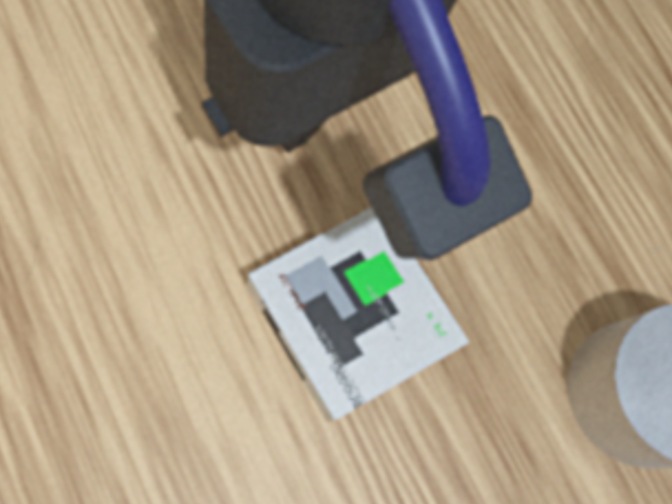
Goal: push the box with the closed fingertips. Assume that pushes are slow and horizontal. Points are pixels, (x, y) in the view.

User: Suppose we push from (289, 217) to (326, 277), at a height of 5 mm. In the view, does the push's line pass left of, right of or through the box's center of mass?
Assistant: Through it

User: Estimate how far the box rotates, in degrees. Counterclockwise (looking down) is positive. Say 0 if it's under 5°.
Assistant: 0
